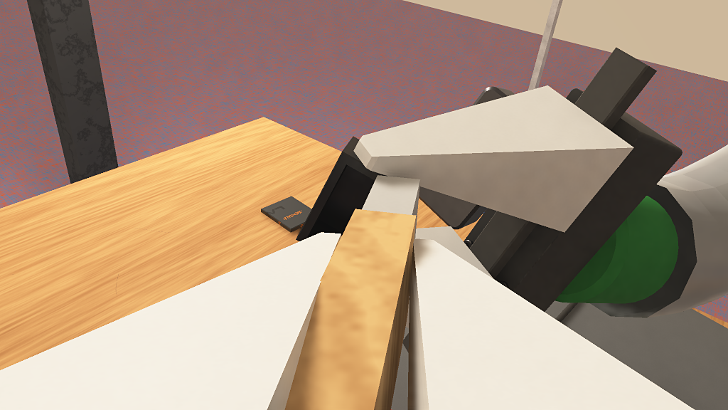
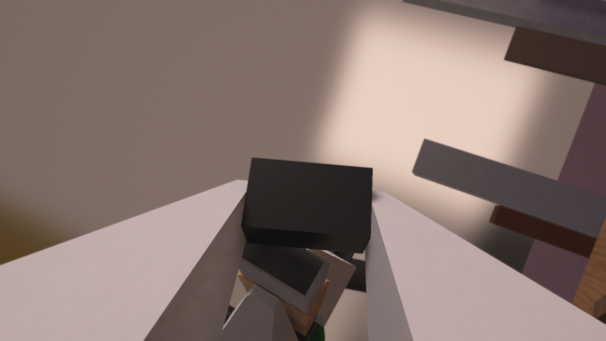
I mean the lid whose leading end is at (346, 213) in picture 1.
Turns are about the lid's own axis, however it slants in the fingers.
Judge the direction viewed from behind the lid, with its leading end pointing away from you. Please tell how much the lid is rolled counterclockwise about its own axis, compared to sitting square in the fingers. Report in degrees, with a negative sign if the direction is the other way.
0
